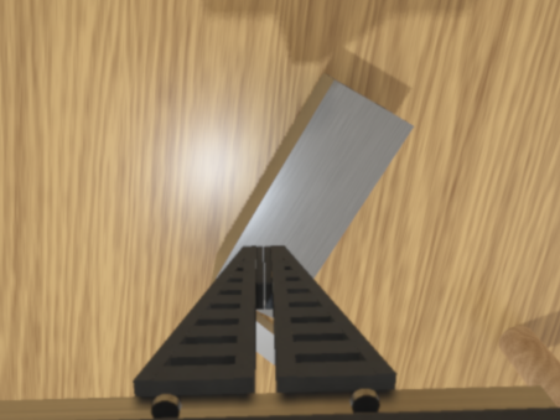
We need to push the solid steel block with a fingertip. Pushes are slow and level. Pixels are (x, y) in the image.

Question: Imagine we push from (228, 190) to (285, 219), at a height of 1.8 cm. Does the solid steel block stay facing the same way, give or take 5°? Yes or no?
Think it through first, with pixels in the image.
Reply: In the image, it goes mostly right.
The center of mass is at (304, 197).
The push's line passes below the center of mass.
Pushing right, below the center of mass, turns it counterclockwise.
Answer: No
